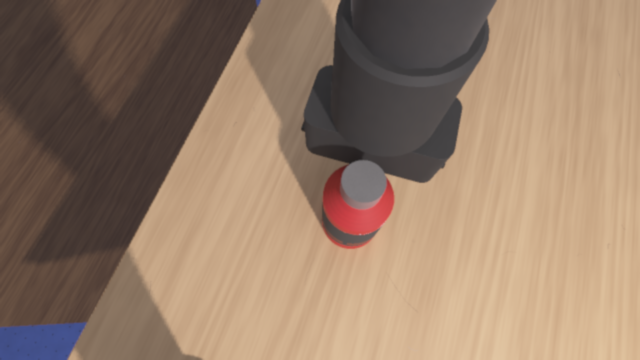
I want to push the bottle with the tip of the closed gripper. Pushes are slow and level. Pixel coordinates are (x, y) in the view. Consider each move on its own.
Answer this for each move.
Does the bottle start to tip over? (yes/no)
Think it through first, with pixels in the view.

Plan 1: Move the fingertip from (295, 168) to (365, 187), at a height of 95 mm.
Center of mass: (354, 207)
The push is 95 mm up, and the edge of the base is 25 mm past the center of mass.
Tipping takes table friction over about 0.3, and most tables have more.
Answer: yes

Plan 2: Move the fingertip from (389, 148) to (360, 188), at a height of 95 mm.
Center of mass: (354, 207)
The push is 95 mm up, and the edge of the base is 25 mm past the center of mass.
Tipping takes table friction over about 0.3, and most tables have more.
Answer: yes
